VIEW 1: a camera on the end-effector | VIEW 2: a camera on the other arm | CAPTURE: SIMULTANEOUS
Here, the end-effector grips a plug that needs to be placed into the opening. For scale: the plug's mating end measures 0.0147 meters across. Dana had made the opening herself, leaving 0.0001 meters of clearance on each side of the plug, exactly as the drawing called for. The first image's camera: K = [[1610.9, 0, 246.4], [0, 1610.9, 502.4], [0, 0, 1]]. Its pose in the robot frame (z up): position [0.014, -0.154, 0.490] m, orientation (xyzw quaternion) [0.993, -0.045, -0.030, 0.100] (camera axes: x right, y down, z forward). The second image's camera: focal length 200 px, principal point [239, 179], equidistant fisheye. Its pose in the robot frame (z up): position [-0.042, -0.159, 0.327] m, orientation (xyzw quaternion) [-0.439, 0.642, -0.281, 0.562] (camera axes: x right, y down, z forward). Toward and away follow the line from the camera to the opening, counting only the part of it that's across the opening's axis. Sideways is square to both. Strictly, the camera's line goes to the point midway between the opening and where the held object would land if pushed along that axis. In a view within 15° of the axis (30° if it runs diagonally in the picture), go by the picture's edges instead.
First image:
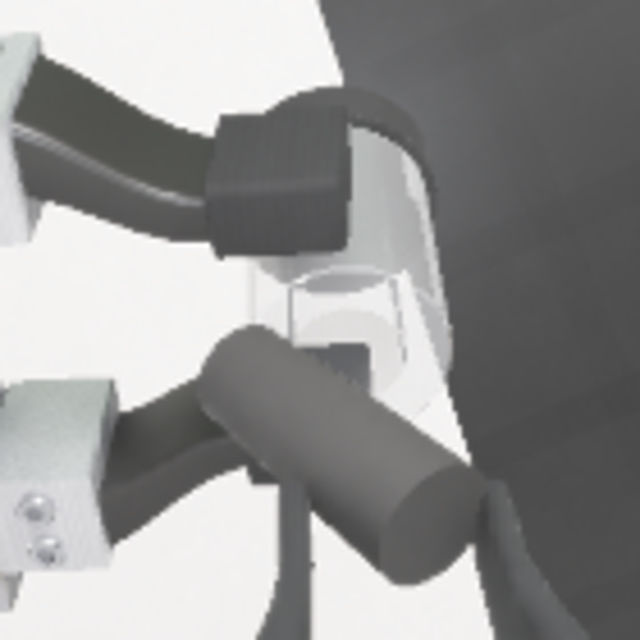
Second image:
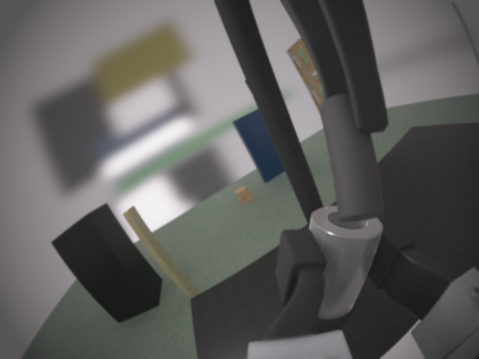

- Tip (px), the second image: [361, 217]
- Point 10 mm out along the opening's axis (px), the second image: [352, 192]
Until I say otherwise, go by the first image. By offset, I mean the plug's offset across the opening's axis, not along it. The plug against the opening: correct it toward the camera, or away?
away
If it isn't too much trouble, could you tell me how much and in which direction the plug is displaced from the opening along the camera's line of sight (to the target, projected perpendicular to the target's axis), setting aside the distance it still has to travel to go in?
3 mm toward the camera
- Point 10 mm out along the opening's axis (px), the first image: [351, 404]
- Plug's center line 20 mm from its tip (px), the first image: [339, 451]
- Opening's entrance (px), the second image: [347, 219]
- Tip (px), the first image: [241, 372]
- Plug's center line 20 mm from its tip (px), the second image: [351, 152]
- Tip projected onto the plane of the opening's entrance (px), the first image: [241, 340]
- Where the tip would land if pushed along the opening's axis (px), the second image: [355, 239]
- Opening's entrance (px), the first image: [348, 357]
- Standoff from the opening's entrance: 7 mm
